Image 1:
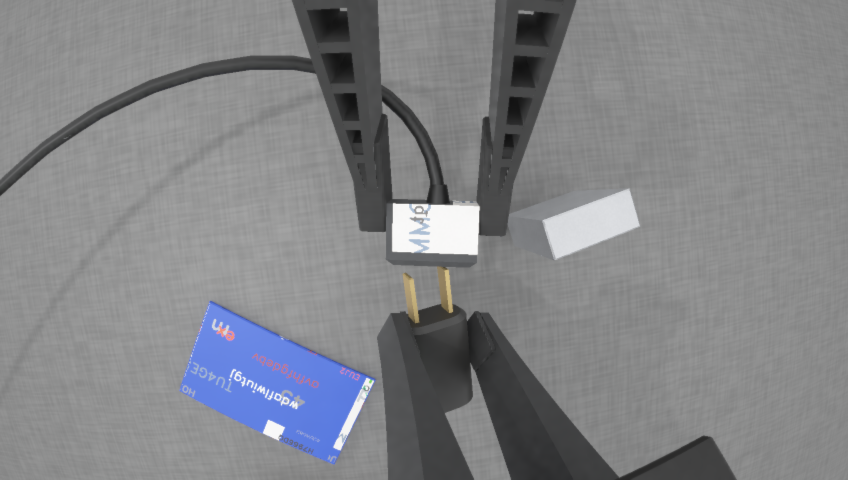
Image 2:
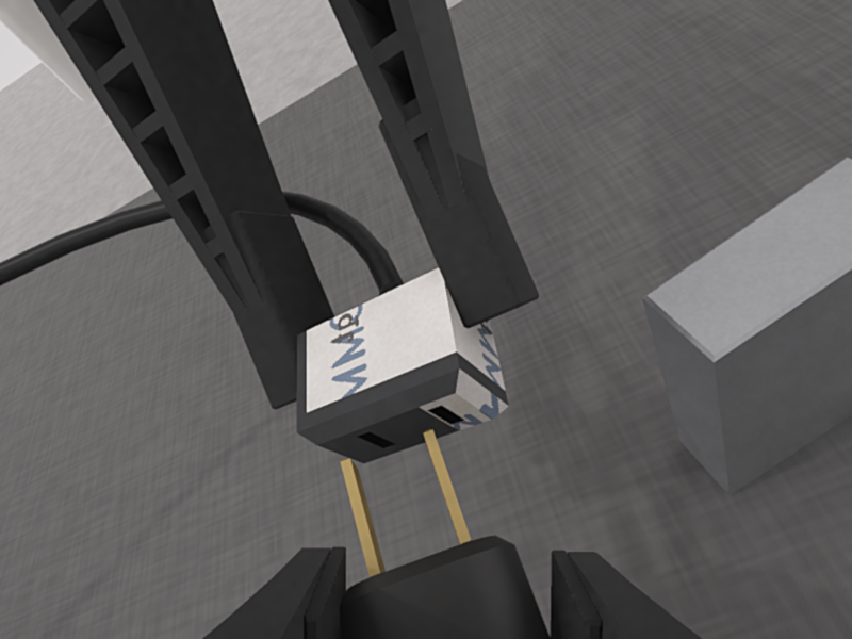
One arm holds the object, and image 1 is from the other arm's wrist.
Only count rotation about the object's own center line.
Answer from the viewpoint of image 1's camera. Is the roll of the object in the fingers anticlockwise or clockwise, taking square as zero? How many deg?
4 degrees clockwise
